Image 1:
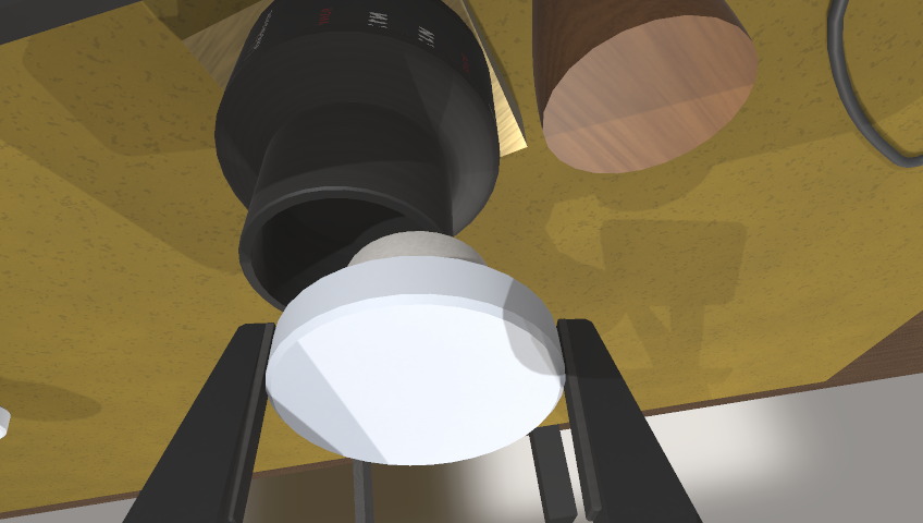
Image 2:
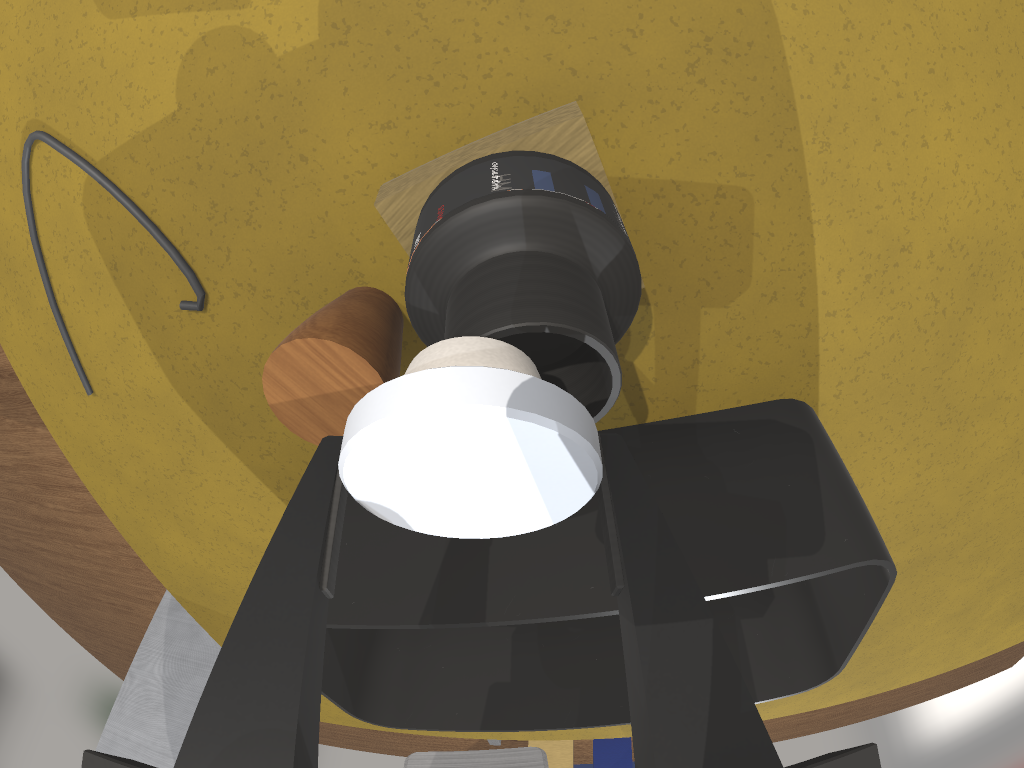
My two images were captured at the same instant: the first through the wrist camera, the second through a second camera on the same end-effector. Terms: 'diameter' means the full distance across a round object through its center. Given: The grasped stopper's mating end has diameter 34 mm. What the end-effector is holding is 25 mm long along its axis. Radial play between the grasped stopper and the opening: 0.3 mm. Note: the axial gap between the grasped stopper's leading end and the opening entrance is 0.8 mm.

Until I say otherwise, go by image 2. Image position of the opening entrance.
(532, 392)
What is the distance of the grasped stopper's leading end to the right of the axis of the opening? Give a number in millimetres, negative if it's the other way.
-12.5
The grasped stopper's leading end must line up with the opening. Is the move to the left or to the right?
right
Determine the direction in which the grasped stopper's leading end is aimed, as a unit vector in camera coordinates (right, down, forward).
[-0.02, -0.77, 0.64]
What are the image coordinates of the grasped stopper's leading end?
(472, 383)
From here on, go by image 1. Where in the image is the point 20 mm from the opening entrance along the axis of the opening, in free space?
(337, 361)
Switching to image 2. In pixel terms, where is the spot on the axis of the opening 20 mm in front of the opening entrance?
(539, 471)
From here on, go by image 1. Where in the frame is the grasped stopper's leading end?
(418, 285)
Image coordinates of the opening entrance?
(348, 269)
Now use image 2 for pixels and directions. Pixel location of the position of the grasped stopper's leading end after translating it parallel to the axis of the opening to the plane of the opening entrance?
(472, 380)
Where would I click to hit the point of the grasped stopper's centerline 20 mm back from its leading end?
(470, 467)
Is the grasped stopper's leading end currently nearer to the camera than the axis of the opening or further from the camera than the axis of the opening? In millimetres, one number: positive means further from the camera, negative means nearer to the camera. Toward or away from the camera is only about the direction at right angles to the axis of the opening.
-4.4
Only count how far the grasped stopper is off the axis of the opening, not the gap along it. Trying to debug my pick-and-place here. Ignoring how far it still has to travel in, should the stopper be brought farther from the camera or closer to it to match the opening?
Farther
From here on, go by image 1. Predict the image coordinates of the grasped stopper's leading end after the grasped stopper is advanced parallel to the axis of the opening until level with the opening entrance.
(418, 282)
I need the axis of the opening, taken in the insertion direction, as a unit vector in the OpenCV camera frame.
[-0.04, -0.74, 0.68]
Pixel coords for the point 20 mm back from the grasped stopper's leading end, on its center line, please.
(418, 373)
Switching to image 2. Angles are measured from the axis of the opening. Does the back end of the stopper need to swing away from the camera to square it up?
No
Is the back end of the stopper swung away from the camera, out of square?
Yes
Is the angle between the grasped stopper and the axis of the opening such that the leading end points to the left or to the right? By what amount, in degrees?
right, 1°
